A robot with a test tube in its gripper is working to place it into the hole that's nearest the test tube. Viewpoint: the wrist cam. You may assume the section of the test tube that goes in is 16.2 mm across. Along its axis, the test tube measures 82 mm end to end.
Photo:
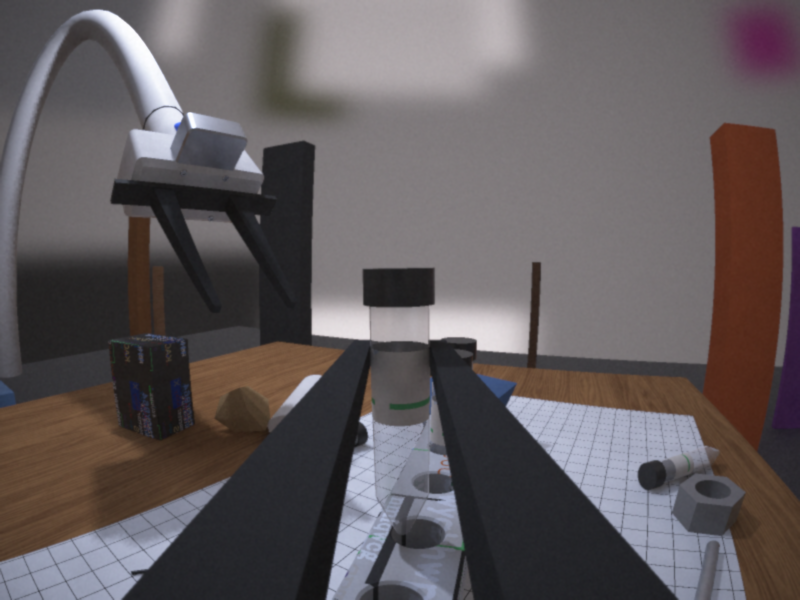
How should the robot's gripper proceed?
Move the test tube 5.0 mm right and 2.5 mm away from the camera. Then push it straight in.
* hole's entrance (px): (418, 531)
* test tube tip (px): (402, 531)
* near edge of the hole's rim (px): (418, 547)
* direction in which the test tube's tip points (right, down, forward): [0.02, 1.00, 0.08]
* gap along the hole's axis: 1.7 mm
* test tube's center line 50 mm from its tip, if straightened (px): (406, 384)
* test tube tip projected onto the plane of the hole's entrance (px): (402, 535)
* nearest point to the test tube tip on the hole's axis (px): (418, 527)
